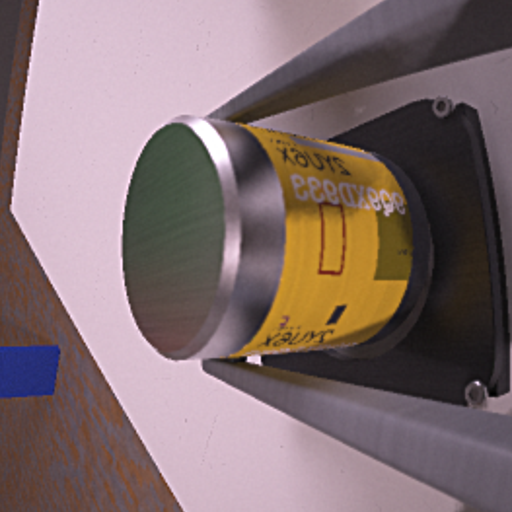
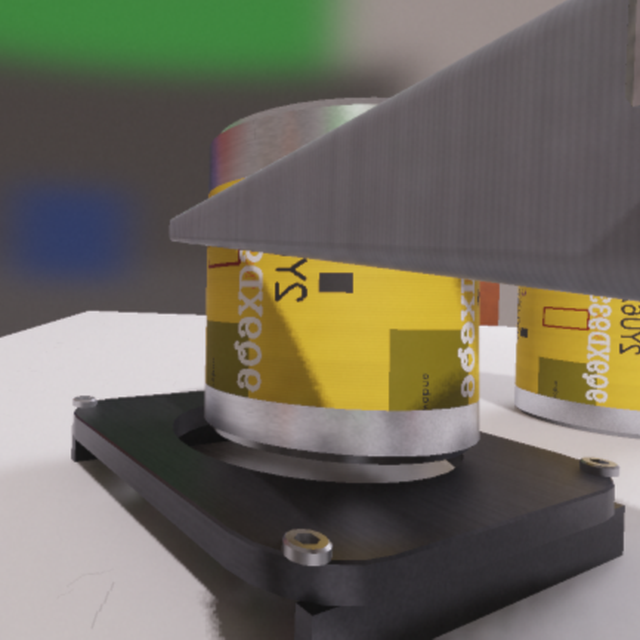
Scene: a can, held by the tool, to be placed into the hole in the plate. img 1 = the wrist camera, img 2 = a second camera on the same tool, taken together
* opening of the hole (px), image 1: (348, 258)
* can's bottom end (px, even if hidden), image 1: (357, 248)
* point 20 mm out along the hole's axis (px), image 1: (303, 256)
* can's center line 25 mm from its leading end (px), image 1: (295, 244)
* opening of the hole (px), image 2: (309, 431)
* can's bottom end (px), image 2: (332, 429)
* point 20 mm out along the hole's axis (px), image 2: (312, 343)
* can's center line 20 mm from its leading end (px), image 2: (333, 338)
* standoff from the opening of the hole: 1 mm
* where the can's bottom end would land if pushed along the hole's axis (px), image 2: (332, 436)
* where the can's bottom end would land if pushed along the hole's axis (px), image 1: (360, 248)

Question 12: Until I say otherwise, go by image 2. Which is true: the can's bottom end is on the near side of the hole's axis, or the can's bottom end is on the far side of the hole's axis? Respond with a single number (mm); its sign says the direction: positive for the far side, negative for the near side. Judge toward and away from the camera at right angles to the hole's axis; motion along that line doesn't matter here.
-2

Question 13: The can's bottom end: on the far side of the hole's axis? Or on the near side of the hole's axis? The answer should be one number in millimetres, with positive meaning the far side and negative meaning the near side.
-2

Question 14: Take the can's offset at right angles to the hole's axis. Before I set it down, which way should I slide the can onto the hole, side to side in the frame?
Left

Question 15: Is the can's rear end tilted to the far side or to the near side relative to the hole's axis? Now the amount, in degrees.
3° to the far side

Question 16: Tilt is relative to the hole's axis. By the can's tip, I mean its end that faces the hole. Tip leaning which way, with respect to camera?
Toward the camera.

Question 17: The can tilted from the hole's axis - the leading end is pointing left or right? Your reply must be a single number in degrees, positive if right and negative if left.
1
